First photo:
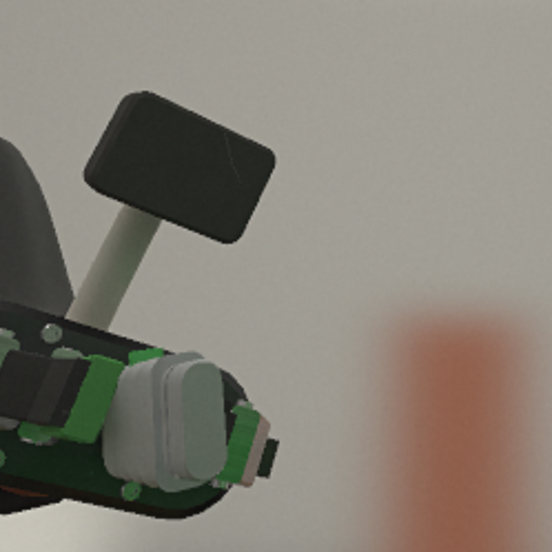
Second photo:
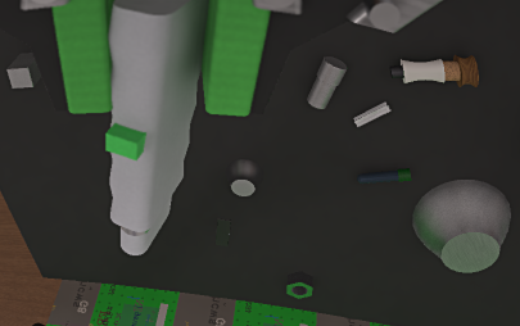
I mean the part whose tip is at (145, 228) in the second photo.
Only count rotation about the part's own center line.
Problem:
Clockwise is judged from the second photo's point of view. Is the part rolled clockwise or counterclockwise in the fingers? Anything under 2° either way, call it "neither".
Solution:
clockwise
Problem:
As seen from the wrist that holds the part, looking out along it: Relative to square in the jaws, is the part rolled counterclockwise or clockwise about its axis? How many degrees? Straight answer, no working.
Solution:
25° clockwise
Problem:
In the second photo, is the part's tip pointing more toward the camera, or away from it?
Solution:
away
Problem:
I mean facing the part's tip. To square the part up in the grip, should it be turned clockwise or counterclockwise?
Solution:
clockwise
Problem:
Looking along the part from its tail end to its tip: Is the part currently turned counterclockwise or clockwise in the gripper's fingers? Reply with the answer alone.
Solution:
clockwise
